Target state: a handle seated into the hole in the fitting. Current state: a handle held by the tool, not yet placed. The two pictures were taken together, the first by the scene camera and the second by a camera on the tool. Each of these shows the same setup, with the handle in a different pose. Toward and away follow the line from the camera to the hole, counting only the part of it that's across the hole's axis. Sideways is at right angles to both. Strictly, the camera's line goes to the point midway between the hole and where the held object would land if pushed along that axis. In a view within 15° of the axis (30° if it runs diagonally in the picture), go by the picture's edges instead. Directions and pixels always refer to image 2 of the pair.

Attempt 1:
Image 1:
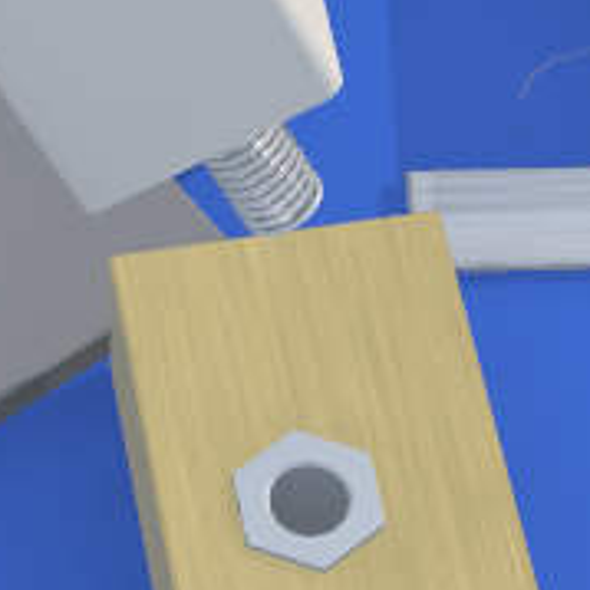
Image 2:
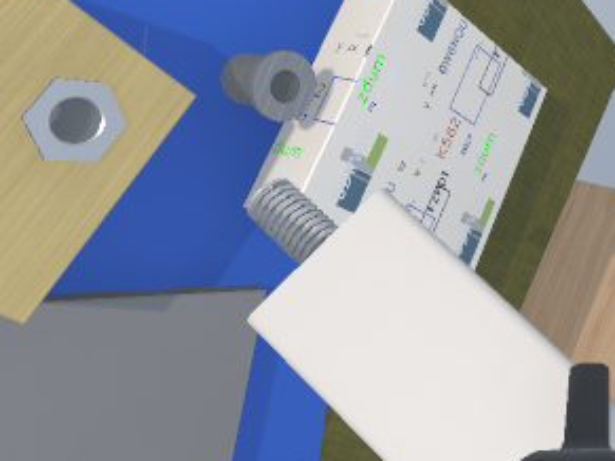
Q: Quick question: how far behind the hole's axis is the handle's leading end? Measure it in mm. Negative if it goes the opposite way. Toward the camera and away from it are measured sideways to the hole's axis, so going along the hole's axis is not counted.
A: +5.6

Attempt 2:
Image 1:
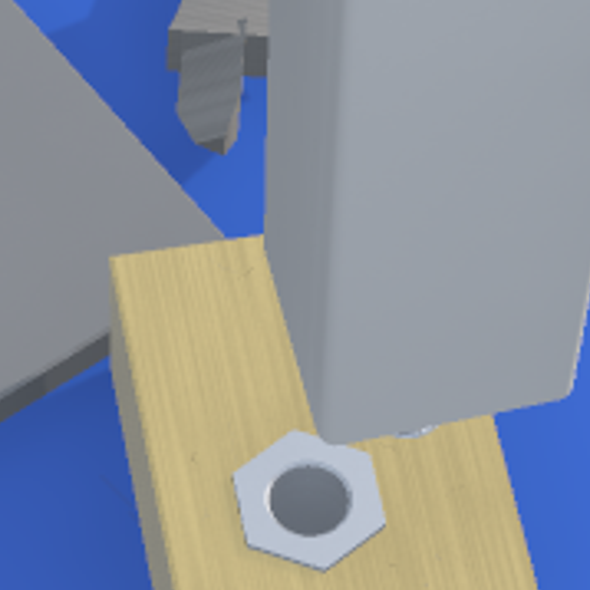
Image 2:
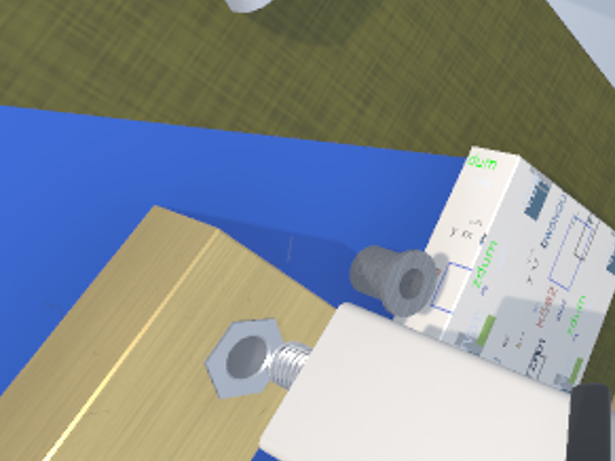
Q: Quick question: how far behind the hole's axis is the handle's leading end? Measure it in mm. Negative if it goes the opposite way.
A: -10.4

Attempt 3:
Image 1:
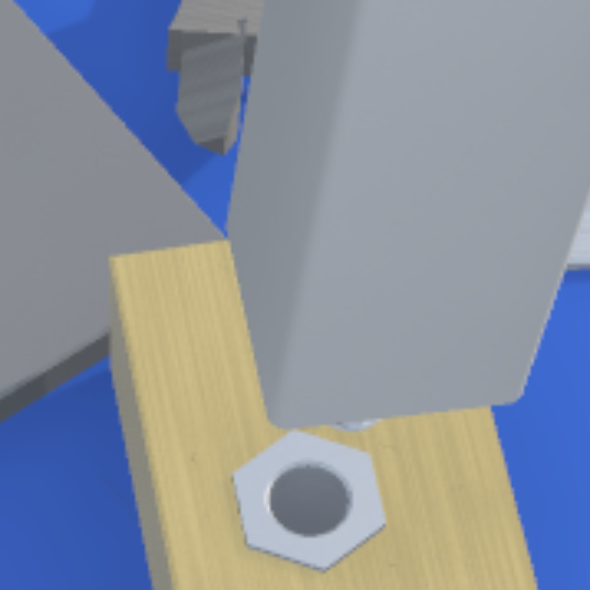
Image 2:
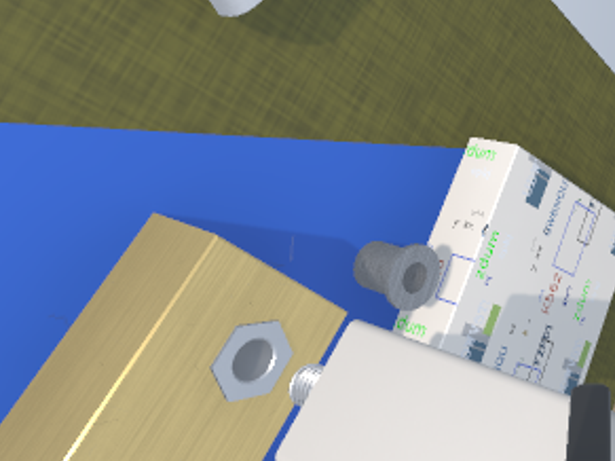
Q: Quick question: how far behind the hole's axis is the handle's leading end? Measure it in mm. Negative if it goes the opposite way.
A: -3.6
